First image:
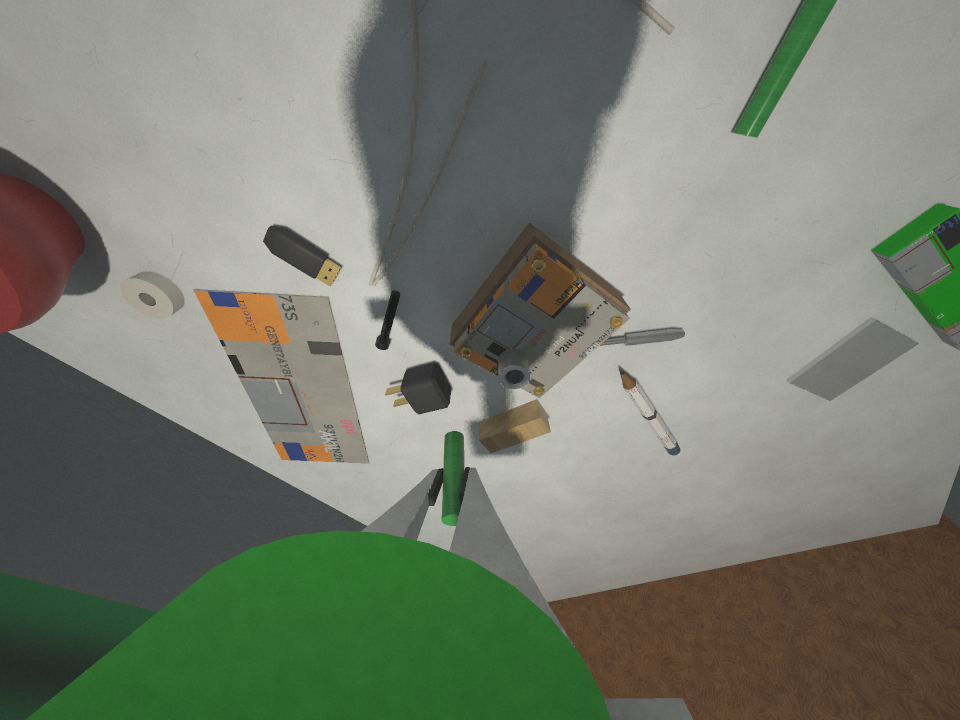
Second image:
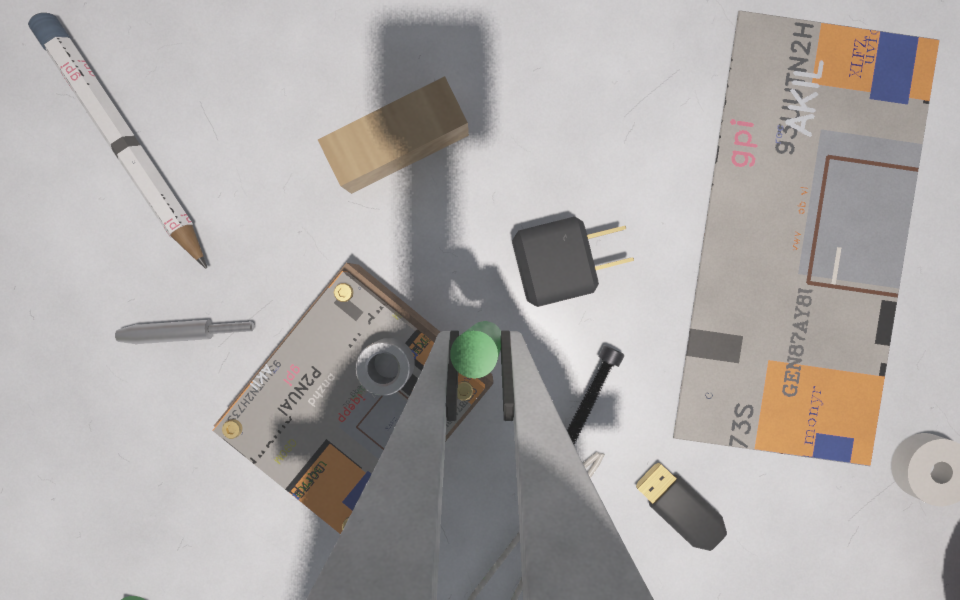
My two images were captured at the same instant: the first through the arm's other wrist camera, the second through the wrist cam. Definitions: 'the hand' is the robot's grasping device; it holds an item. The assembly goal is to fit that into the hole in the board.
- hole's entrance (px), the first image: (514, 377)
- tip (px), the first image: (454, 437)
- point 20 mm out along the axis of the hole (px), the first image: (517, 403)
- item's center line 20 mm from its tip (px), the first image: (453, 470)
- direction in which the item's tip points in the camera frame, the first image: [-0.06, -0.63, 0.78]
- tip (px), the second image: (484, 338)
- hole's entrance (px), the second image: (382, 368)
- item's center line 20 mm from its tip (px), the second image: (480, 345)
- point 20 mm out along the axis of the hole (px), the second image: (372, 378)
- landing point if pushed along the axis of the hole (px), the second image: (484, 330)
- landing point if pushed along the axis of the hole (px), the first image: (457, 397)
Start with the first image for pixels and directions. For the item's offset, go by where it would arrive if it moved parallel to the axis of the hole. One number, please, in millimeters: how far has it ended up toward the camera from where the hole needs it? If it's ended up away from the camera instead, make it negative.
-15 mm
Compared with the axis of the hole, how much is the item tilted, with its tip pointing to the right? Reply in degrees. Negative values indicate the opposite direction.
-4
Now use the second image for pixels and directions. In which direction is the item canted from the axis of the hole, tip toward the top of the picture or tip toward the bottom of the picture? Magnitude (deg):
down, 1°
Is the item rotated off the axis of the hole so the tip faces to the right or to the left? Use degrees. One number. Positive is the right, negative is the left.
4
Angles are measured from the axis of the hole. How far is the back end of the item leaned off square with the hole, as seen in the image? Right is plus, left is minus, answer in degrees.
-4°
